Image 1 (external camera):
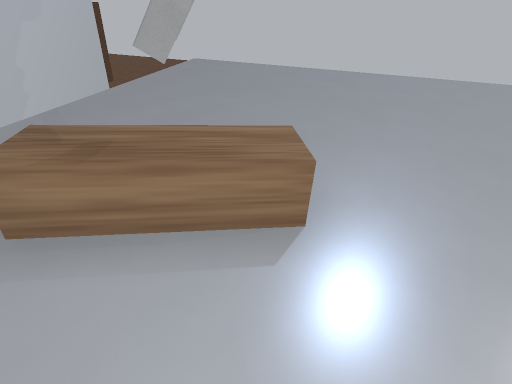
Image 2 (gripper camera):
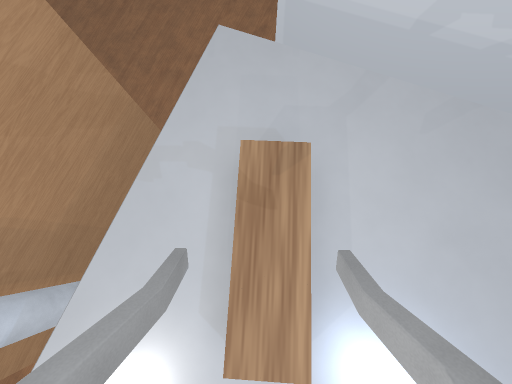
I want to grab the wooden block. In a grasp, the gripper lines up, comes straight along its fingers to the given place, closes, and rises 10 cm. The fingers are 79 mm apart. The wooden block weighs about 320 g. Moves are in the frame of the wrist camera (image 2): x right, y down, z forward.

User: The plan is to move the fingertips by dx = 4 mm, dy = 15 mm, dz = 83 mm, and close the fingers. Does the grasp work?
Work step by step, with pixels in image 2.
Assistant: Open fingertips: (219, 247) and (307, 248)
Their height above the table: 20 mm
Way in: clear.
The fingers overlap it by 35 mm from their tips.
Width at the pads: 61 mm
Once gripped, the pads press on it head-on.
Weight: about 320 g
Center of mass: (270, 247)
The pads can hold that.
Answer: Yes.

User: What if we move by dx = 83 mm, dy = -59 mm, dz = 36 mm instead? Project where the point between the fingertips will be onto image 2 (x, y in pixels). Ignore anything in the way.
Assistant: (380, 158)

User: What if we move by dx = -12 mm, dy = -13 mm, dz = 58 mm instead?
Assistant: (244, 221)

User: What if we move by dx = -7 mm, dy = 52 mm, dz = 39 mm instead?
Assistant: (250, 316)

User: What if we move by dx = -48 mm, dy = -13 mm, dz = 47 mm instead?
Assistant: (194, 222)
